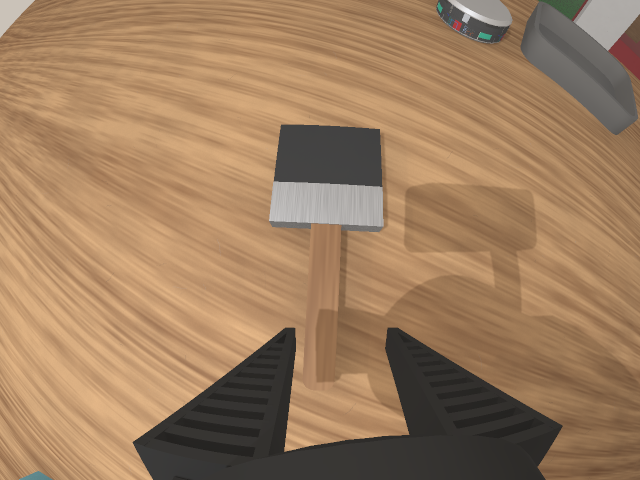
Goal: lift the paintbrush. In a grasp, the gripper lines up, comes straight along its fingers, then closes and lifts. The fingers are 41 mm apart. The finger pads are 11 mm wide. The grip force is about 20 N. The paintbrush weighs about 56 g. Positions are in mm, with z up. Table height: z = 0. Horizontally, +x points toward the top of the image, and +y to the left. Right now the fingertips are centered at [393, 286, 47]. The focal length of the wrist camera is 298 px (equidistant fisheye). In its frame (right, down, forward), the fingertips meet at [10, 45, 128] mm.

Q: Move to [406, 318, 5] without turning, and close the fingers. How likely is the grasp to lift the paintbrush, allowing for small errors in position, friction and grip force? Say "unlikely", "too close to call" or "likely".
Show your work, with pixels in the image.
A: Open fingertips: [249, 307] and [317, 309]
Their height above the table: 5 mm
Way in: a finger hits the paintbrush at [322, 326].
Answer: unlikely

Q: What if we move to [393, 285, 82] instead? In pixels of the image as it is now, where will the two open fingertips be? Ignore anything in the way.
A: [290, 348] and [411, 346]

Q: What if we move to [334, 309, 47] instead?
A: [248, 452] and [334, 456]

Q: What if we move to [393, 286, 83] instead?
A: [287, 348] and [409, 347]

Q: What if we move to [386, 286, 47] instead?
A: [295, 353] and [386, 353]

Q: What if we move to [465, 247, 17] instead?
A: [367, 207] and [431, 209]

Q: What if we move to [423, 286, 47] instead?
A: [296, 271] and [384, 272]

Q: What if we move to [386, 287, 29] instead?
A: [296, 349] and [377, 348]
